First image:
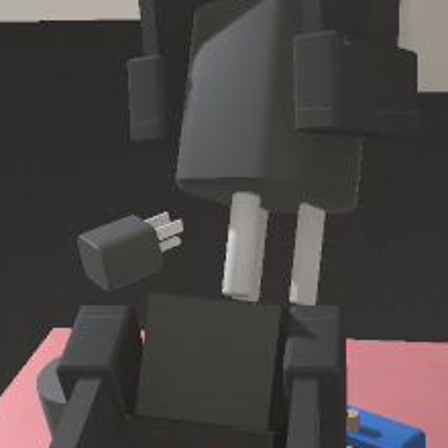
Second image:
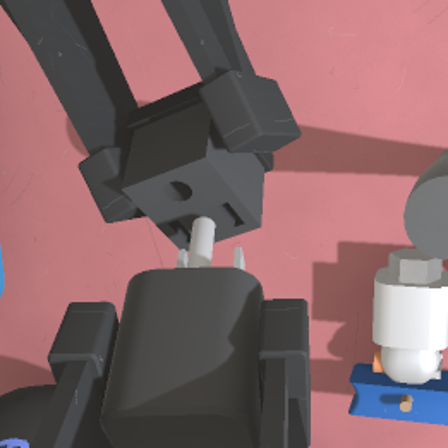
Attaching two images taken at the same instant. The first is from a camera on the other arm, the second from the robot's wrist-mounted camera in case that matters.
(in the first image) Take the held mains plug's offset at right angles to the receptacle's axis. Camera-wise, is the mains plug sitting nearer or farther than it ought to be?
farther
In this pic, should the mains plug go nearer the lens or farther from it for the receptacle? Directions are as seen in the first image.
Nearer
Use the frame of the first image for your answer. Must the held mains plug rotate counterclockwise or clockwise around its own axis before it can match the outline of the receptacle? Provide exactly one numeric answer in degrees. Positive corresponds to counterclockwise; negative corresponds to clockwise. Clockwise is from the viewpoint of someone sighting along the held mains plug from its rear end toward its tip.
22
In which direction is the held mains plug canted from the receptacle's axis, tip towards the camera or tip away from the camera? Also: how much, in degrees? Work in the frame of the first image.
away, 1 deg
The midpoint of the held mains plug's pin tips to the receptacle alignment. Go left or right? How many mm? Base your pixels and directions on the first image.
left, 3.6 mm
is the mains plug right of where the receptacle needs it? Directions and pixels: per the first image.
yes
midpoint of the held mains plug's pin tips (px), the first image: (256, 299)
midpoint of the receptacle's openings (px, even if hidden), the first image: (234, 305)
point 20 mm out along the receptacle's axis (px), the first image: (248, 186)
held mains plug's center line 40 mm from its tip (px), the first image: (280, 76)
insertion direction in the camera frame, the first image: [-0.11, 0.99, -0.06]
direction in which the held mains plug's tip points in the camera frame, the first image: [-0.10, 0.99, -0.05]
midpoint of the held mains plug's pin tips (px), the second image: (208, 241)
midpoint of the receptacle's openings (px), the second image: (193, 208)
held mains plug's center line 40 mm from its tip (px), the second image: (189, 401)
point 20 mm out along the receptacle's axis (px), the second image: (183, 282)
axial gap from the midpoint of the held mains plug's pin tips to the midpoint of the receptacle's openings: 1.8 mm
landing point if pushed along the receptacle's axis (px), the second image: (209, 235)
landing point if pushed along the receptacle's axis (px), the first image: (255, 309)
